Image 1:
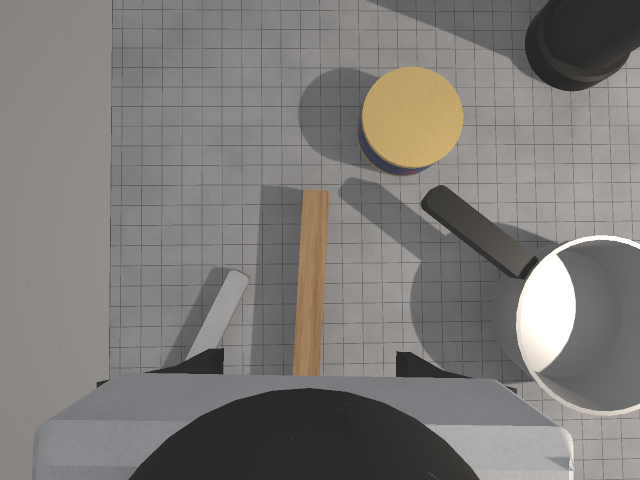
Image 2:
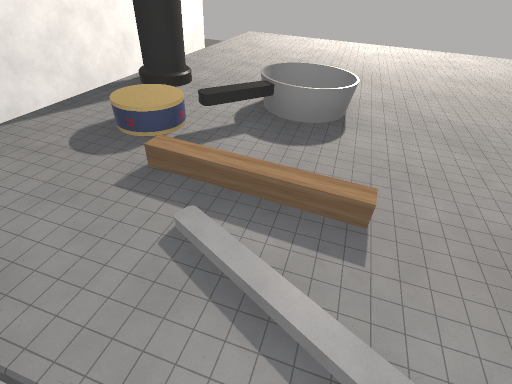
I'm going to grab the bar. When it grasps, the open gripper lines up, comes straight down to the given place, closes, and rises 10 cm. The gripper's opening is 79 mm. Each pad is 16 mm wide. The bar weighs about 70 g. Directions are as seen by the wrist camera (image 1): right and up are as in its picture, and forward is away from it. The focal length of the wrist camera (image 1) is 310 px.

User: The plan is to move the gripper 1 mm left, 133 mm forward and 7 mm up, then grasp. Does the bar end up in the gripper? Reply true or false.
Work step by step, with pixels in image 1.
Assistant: Open fingertips: (269, 296) and (358, 298)
Their height above the table: 12 mm
Way in: clear.
The fingers overlap it by 12 mm from their tips.
Width at the pads: 23 mm
Once gripped, the pads press on it head-on.
Weight: about 70 g
Center of mass: (309, 310), 12 mm horizontally from the middle of where it's gripped
The pads can hold that.
Answer: true

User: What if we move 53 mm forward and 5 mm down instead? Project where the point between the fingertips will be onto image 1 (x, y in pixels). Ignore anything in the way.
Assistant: (312, 341)

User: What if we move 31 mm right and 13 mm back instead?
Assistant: (383, 379)

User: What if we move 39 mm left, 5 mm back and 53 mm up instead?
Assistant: (221, 251)

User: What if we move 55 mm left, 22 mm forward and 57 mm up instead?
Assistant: (207, 242)
